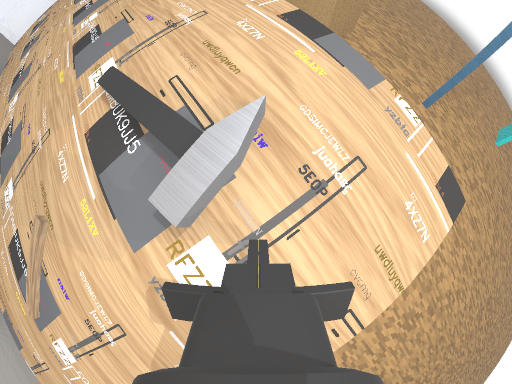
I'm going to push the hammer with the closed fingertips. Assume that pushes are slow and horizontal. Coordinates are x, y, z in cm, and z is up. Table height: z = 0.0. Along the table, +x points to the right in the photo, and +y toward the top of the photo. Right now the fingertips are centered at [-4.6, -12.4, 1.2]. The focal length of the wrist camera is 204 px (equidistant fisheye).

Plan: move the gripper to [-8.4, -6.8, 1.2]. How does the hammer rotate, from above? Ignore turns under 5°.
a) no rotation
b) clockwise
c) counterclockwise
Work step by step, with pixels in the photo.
The push goes from [258, 247] to [205, 167].
In the photo, it goes mostly up.
The center of mass is at [200, 160].
The push's line passes through the center of mass.
Pushing up, through the center of mass, slides it with almost no turn.
Answer: a

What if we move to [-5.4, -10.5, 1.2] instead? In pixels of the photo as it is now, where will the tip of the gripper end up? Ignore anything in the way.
[246, 219]

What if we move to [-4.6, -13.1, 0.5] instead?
[258, 255]
